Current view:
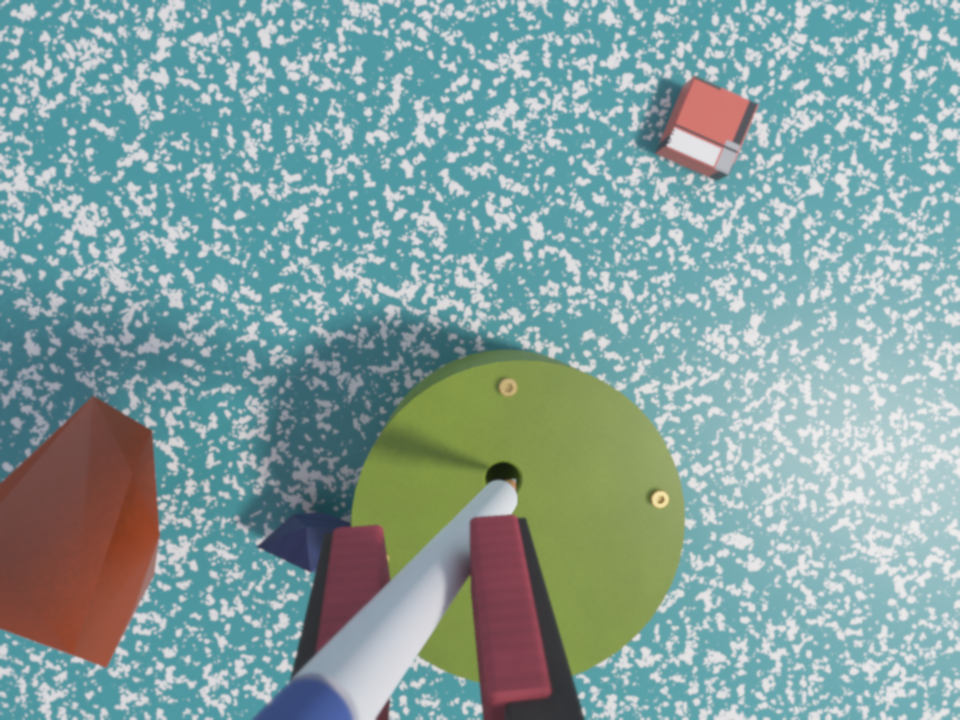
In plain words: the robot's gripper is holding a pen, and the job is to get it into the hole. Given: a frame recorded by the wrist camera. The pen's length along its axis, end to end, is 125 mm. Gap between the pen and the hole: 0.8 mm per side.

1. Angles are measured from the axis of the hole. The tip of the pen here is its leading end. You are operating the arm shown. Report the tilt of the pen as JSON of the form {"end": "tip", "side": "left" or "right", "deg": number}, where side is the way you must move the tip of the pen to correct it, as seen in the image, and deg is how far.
{"end": "tip", "side": "left", "deg": 14}

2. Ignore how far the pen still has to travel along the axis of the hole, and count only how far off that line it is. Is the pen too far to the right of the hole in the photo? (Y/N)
Y

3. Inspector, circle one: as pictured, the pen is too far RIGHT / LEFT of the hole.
Right

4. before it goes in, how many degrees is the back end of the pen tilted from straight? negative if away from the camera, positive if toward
+10°
